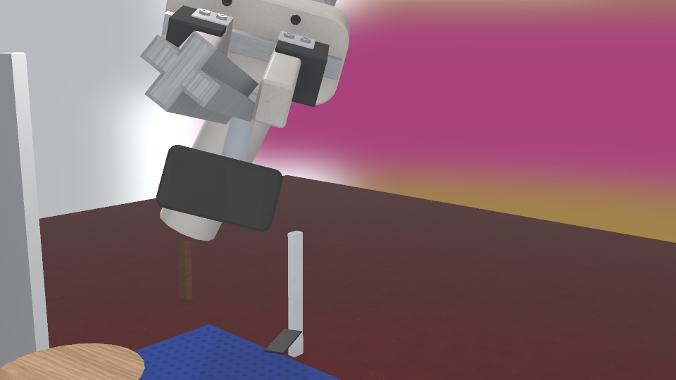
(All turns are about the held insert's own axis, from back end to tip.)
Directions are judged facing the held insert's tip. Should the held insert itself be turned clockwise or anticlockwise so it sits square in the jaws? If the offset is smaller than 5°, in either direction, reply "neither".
Anticlockwise
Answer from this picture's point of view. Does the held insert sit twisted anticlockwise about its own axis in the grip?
No
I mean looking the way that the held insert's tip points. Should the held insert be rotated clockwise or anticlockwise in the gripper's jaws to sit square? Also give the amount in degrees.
Clockwise, 25°
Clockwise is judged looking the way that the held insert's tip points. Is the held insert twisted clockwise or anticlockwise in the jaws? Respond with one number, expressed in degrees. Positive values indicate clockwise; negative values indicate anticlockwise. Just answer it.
-25
